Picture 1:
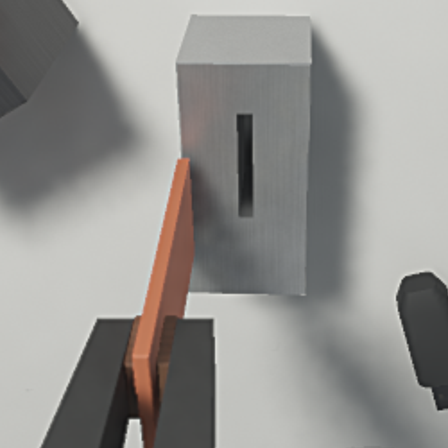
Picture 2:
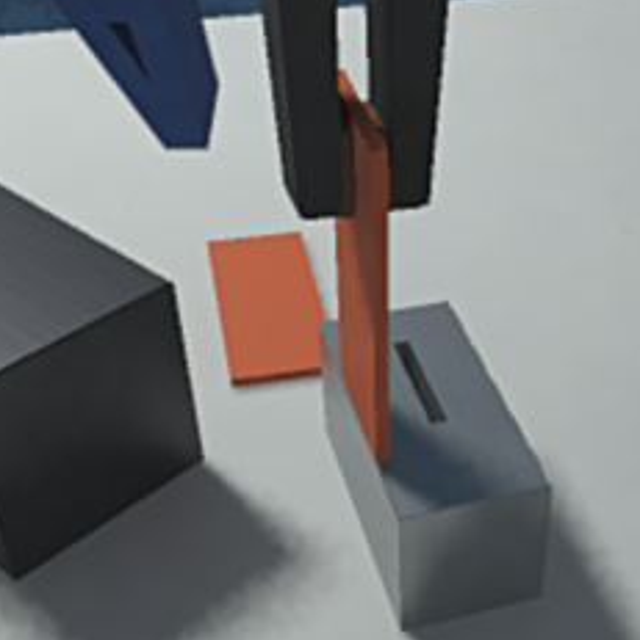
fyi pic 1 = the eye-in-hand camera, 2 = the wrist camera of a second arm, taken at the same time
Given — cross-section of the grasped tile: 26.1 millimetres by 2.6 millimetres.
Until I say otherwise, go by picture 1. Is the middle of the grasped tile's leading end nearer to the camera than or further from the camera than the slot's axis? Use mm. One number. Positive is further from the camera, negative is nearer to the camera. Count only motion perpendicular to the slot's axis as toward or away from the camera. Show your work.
Picture 1: leading end at [186, 206], slot at [245, 167]
Picture 2: leading end at [364, 414], slot at [419, 380]
Let g be the gap along the axis, d the offset away from picture 1's camera, and s the offset to the right in picture 1
s ≈ -11.8 mm
In picture 1 it looks 10.7 mm out along the axis: 0.48 g + 0.87 d + 0.05 s = 10.7
In picture 2 it looks -6.5 mm out along the axis: 0.78 g - 0.62 d + 0.07 s = -6.5
Solving: g = 2.1 mm, d = 11.8 mm
Answer: +11.8
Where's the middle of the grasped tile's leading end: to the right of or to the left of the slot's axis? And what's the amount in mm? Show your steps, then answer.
Leading end at [186, 206], slot at [245, 167]
Gap along the axis ≈ 2.1 mm
Pushed straight in, it lands at [187, 202]
Its miss has a component of 51.2 px to the left
Scale that way ≈ 4.34 px/mm
Offset = 51.2 / 4.34 = 11.8 mm
Answer: left, 11.8 mm
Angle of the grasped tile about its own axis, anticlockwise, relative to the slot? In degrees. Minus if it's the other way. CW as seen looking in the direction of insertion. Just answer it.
0
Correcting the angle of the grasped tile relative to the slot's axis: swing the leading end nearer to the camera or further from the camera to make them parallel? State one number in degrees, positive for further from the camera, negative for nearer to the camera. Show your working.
If it were straight, the grasped tile would be seen about 32° from end-on
It's seen about 34° from end-on
Its tail end leans 34 - 32 = 2° further from the camera, so its leading end points nearer to the camera
Answer: +2
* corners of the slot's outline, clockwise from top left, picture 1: [236, 113], [252, 113], [253, 217], [238, 217]
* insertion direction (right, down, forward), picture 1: [0.03, -0.49, 0.87]
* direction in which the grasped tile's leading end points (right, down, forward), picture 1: [0.03, -0.53, 0.85]
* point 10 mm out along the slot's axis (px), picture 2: [418, 340]
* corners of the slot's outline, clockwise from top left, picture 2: [392, 343], [408, 340], [448, 421], [430, 424]
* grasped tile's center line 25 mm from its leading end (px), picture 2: [361, 309]
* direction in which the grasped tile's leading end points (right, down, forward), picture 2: [-0.06, 0.73, 0.68]
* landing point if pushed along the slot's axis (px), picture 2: [364, 423]
